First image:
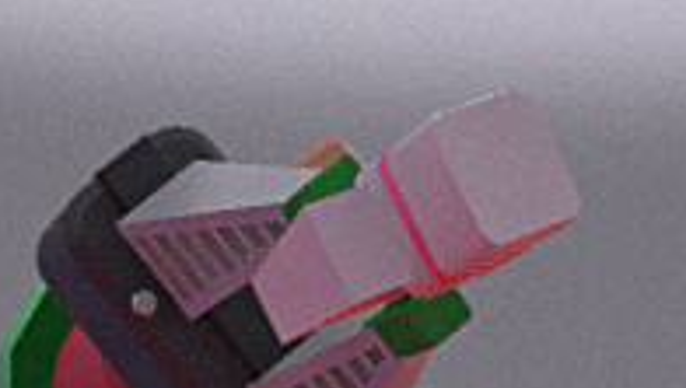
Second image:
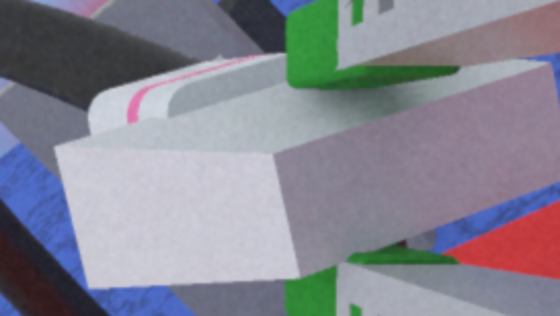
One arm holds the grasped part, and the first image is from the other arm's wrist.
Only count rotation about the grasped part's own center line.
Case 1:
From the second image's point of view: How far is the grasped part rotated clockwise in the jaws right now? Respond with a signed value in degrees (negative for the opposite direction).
-16

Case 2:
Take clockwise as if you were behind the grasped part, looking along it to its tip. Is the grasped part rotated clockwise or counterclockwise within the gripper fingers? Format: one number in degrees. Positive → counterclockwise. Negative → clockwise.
16

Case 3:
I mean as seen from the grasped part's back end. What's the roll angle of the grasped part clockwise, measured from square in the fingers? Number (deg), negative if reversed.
-16
